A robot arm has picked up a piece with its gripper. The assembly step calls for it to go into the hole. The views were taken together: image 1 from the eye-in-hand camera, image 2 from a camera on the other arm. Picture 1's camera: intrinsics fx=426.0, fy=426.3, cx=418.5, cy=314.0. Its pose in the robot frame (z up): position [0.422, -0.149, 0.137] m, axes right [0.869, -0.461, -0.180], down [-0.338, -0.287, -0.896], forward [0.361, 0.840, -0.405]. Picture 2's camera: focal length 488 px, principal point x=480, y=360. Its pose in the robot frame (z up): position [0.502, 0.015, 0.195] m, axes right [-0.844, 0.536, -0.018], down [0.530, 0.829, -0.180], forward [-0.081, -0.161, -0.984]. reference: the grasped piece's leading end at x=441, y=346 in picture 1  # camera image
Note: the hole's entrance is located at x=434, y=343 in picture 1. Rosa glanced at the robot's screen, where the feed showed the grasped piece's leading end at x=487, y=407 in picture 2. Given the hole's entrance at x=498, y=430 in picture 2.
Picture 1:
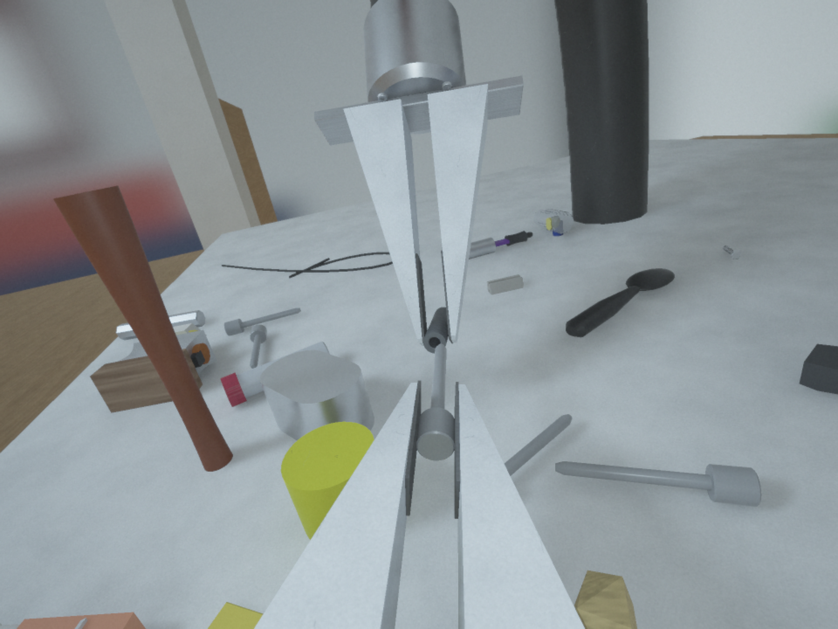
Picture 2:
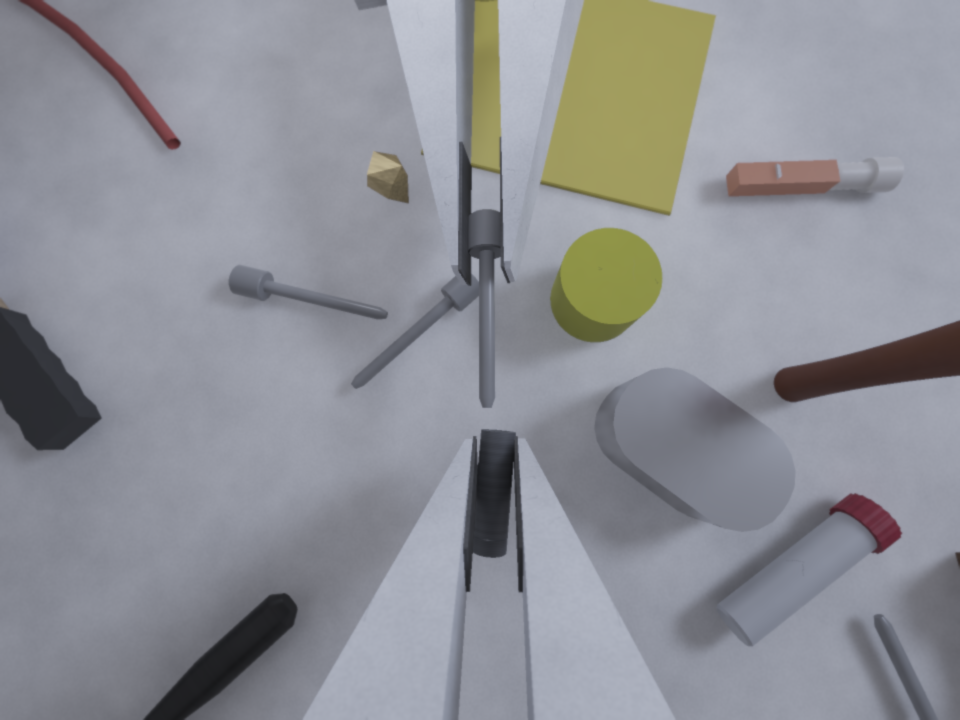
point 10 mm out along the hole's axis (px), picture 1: x=431, y=352
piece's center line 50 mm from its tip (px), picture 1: x=437, y=418
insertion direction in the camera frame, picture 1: [0.18, -0.34, 0.92]
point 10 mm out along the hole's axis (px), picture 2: x=501, y=398
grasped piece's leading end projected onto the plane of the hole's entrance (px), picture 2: x=485, y=429
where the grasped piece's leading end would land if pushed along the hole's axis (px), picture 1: x=442, y=340
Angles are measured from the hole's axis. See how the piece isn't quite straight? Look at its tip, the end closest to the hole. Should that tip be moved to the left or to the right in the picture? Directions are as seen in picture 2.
Left
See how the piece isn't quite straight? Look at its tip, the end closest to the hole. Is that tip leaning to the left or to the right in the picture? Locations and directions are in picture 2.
Right
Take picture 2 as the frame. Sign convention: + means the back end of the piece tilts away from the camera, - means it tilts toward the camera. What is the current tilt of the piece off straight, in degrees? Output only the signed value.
+6
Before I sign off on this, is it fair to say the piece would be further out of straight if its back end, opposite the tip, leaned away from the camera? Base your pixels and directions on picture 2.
Yes
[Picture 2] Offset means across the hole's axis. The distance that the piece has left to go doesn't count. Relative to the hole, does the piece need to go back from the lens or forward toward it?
Back from the lens, 0.9 mm.
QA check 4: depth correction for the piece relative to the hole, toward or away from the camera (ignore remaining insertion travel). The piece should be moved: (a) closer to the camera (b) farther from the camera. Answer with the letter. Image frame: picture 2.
b
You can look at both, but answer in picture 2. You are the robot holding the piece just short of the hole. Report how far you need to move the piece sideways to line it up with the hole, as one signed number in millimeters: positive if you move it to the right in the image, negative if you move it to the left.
+4.2 mm
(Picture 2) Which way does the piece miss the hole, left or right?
left
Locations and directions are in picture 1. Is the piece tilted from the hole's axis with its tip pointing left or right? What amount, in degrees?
left, 7°
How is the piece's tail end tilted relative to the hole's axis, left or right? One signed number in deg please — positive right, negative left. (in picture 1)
7
